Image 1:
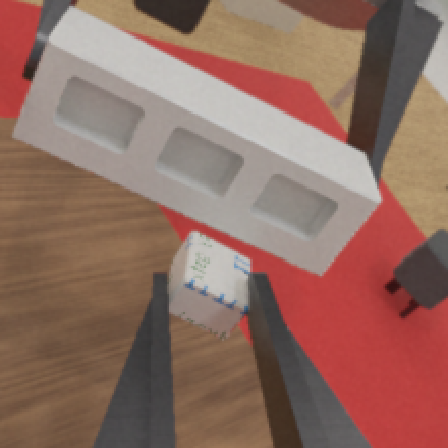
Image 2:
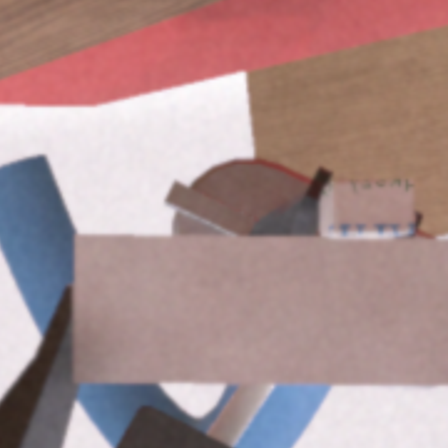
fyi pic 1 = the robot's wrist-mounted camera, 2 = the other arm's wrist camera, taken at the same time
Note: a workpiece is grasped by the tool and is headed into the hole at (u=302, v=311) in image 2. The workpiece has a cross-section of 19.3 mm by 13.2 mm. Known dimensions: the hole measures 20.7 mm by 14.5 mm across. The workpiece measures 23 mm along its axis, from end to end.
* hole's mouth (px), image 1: (199, 164)
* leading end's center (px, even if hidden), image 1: (211, 260)
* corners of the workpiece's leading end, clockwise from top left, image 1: (194, 232), (248, 260), (227, 287), (175, 260)
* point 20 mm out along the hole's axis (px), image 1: (196, 202)
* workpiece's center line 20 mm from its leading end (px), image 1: (206, 303)
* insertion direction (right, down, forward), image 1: [0.08, -0.59, 0.80]
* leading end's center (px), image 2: (375, 207)
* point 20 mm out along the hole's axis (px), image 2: (296, 307)
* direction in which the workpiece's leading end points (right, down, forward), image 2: [0.07, 0.01, -1.00]
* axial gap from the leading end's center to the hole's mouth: 2.2 mm
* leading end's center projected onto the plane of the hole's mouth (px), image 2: (376, 206)
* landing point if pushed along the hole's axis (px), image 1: (211, 256)
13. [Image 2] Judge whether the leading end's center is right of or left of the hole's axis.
right
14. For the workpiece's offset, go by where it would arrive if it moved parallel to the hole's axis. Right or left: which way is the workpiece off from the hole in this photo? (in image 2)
It's off to the right.
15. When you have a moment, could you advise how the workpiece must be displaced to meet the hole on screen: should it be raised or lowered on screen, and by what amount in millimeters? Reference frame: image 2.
Lowered, 24.4 mm
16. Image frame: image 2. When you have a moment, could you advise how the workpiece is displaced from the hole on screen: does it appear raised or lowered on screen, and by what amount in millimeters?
Raised, 24.4 mm
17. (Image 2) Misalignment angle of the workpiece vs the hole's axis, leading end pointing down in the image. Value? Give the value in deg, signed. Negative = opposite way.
0
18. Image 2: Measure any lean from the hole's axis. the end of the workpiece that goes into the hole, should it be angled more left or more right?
left
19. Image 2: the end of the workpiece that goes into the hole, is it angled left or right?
right
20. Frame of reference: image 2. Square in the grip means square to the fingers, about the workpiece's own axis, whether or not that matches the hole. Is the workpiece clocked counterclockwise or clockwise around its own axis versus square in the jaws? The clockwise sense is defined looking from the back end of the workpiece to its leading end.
clockwise
